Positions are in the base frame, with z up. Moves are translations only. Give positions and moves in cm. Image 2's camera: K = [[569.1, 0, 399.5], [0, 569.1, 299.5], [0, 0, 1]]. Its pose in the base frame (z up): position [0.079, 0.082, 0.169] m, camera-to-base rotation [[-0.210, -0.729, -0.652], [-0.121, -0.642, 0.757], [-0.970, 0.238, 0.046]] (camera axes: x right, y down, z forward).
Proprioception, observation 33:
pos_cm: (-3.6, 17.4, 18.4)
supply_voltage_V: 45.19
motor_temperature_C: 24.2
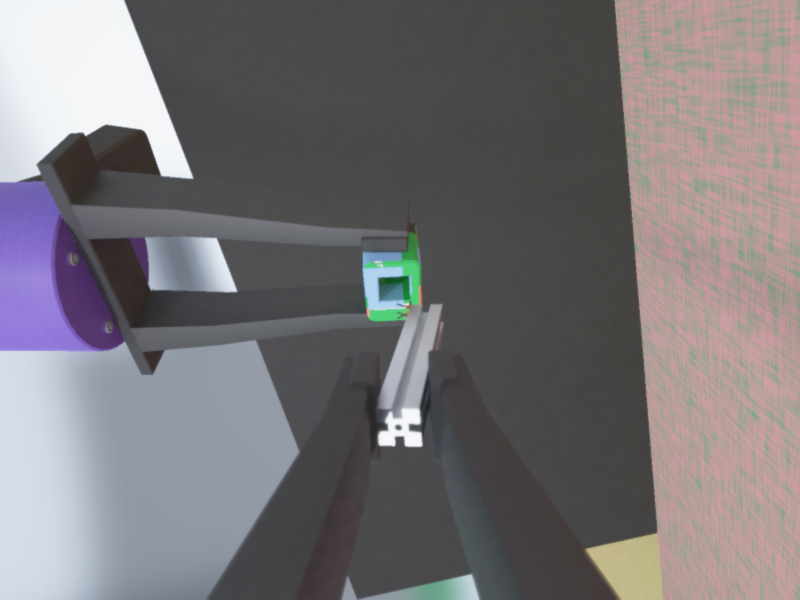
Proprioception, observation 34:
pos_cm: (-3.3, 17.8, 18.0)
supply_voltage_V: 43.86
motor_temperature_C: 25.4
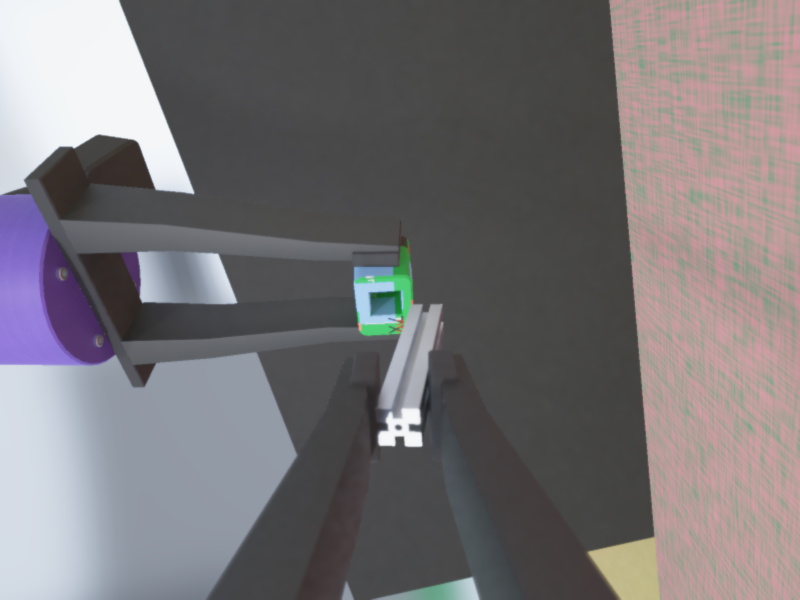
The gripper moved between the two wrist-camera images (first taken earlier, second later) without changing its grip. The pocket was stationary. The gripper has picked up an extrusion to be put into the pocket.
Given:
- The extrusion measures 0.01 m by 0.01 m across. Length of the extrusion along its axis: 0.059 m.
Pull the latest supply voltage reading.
43.86 V
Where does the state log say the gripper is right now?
(-3.3, 17.8, 18.0)
